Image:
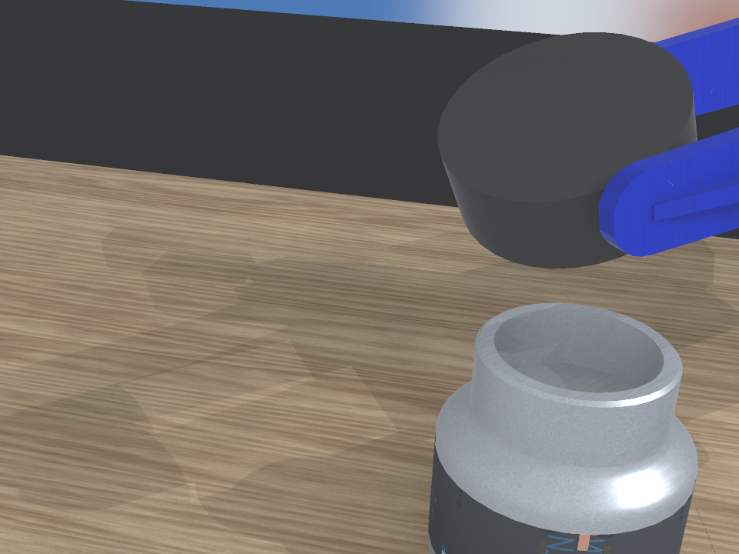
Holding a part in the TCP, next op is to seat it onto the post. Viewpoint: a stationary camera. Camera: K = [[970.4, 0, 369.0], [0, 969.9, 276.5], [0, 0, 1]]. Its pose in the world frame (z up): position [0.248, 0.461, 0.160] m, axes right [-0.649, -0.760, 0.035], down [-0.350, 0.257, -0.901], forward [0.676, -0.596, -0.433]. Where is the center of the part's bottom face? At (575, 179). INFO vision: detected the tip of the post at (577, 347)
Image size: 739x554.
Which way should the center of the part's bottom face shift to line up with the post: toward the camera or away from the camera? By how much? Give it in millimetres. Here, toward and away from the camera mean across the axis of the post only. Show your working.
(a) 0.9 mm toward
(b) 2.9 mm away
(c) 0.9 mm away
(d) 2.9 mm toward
Lower end at (575, 179), post at (577, 347)
Gap along the axis ≈ 37.2 mm
Pushed straight on, it lands at (553, 337)
Its miss has a component of 6.2 px away from the camera
Scale that way ≈ 2.16 px/mm
Offset = 6.2 / 2.16 = 2.9 mm
Answer: d
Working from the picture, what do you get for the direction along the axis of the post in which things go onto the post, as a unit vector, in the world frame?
[0.00, 0.00, -1.00]
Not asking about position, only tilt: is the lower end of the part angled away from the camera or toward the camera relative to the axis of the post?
away
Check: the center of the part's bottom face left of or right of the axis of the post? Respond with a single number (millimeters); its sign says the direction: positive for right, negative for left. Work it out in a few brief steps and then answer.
Lower end at (575, 179), post at (577, 347)
Gap along the axis ≈ 37.2 mm
Pushed straight on, it lands at (553, 337)
Its miss has a component of 25.0 px left
Scale that way ≈ 4.63 px/mm
Offset = 25.0 / 4.63 = 5.4 mm
Answer: -5.4
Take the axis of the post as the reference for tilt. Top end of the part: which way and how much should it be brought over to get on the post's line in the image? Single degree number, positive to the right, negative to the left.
14°
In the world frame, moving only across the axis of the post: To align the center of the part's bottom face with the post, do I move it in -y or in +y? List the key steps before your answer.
Move right ≈ 5.4 mm, along [-0.82, -0.58, 0.00]
Move away from the camera ≈ -2.9 mm, along [0.58, -0.82, 0.00]
y: 5.4 × -0.58 + -2.9 × -0.82 = -0.8 mm
Answer: -y
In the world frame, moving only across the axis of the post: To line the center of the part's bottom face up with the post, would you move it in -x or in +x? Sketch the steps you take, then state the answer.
Move right ≈ 5.4 mm, along [-0.82, -0.58, 0.00]
Move away from the camera ≈ -2.9 mm, along [0.58, -0.82, 0.00]
x: 5.4 × -0.82 + -2.9 × 0.58 = -6.1 mm
Answer: -x
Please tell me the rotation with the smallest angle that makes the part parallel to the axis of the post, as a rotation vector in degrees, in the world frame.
[29, 3, 0]
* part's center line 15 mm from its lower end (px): (563, 125)
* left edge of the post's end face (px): (480, 333)
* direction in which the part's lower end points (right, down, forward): [0.30, 0.65, 0.70]
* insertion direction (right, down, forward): [-0.03, 0.90, 0.43]
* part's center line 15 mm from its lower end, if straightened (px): (584, 108)
